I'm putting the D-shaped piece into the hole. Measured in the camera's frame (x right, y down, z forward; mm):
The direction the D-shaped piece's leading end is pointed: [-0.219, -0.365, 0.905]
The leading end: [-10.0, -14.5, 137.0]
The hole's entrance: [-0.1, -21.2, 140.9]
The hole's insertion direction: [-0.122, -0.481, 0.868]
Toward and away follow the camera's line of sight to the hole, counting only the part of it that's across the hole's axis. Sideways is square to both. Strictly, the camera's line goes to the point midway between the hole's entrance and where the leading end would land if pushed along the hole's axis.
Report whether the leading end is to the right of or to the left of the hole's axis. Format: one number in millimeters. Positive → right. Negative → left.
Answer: -11

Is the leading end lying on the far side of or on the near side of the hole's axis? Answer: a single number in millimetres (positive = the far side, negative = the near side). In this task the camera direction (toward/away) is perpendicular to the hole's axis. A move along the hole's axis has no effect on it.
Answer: 2

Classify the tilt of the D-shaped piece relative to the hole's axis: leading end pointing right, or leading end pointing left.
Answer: left

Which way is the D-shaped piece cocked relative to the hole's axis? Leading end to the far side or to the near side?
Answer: far side
